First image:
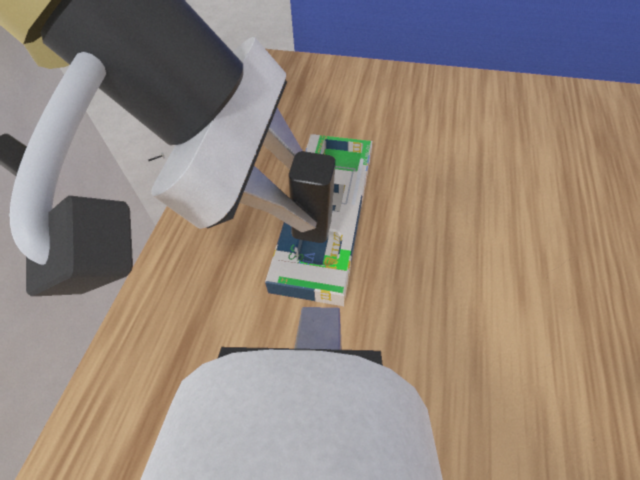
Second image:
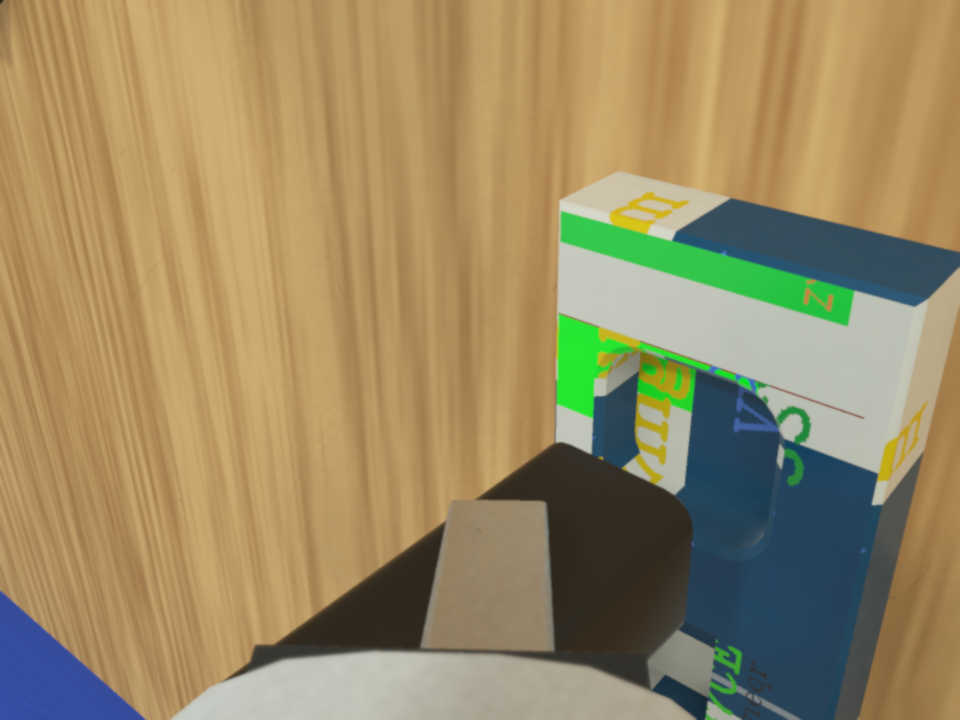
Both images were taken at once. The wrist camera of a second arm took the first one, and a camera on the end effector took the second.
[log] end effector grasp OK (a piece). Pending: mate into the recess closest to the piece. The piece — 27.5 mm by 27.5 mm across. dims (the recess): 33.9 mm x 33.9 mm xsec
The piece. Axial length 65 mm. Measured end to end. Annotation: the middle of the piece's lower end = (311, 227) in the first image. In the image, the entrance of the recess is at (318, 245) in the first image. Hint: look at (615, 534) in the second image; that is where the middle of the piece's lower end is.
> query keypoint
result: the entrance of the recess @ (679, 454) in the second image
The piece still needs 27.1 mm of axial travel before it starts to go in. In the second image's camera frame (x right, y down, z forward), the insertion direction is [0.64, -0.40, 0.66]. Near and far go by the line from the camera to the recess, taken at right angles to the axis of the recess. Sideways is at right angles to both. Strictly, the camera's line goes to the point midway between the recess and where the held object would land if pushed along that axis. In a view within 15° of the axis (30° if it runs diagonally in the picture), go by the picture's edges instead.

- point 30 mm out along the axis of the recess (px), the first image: (317, 223)
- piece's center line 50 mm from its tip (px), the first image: (312, 182)
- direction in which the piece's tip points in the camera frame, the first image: [-0.01, 0.59, 0.81]
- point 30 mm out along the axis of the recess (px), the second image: (582, 541)
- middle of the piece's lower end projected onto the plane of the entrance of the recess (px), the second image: (701, 455)
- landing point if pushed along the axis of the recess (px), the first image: (313, 246)

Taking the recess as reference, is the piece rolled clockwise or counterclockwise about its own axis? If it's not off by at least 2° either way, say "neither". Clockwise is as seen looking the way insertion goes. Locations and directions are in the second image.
neither

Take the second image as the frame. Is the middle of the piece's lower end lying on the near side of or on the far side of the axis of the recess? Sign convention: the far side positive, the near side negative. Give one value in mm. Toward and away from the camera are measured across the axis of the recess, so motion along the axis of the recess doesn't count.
-4

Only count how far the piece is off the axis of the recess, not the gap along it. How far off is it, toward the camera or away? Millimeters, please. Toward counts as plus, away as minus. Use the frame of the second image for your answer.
+4 mm

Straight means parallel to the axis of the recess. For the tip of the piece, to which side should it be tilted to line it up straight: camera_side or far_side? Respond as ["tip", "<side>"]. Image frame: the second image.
["tip", "far_side"]

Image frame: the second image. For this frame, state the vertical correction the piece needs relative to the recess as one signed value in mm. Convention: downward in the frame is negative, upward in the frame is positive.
+3 mm

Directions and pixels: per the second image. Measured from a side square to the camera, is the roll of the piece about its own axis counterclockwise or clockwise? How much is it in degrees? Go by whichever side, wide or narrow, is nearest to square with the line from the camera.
counterclockwise, 33.2°

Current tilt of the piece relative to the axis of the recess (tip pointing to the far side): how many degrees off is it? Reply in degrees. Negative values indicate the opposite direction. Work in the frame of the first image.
-0.7
